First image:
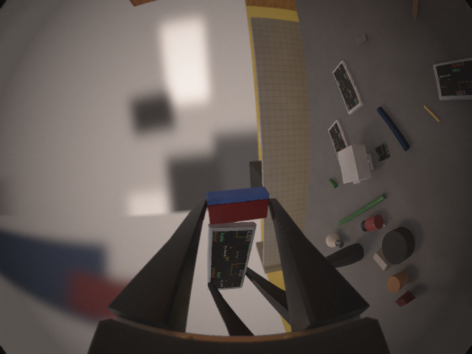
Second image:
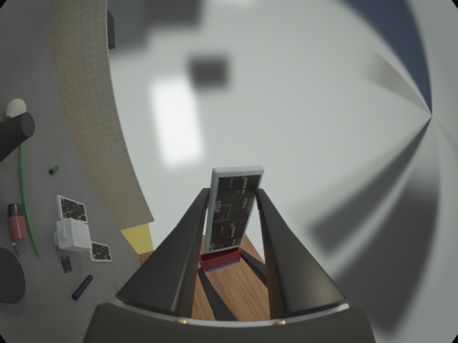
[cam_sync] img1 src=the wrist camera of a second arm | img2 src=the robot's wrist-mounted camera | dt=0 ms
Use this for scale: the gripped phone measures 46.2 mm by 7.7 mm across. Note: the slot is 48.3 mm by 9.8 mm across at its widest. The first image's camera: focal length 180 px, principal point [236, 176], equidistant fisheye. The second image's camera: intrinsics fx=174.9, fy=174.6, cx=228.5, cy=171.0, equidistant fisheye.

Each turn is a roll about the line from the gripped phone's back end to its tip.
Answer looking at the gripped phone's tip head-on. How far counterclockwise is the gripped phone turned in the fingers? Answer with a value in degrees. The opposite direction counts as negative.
-23

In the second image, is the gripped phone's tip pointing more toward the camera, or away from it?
Away
